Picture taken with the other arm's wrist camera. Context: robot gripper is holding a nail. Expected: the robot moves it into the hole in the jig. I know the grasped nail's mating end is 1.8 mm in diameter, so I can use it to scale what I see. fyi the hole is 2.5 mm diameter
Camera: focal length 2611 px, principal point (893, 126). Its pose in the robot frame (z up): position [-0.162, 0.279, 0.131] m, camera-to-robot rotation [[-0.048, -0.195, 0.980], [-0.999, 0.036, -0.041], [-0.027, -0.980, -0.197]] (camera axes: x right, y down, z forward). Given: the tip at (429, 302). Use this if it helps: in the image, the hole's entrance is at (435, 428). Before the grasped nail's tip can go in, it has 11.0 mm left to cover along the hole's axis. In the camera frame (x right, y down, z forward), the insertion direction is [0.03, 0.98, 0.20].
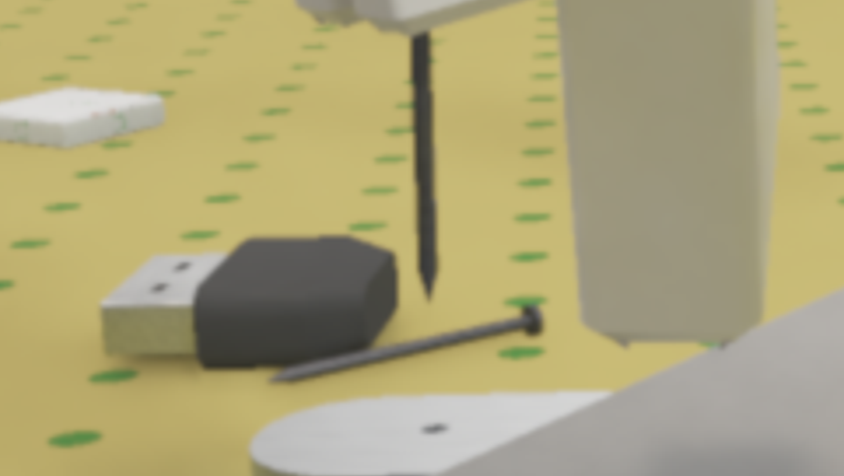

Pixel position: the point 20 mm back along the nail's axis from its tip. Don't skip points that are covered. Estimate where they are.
(421, 69)

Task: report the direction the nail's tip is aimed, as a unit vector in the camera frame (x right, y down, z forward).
[-0.01, 0.97, 0.23]

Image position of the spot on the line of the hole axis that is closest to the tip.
(427, 303)

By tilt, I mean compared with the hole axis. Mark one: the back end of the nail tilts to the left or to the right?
right

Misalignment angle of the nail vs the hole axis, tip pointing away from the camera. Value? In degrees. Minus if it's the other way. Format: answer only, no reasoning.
3

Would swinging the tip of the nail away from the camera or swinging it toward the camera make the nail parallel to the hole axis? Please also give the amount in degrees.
Toward, 3°

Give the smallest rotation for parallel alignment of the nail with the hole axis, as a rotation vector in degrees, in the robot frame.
[-2, 2, 0]

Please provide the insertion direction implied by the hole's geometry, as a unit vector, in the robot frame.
[0.00, 0.00, -1.00]

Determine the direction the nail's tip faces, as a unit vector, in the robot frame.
[0.04, 0.03, -1.00]
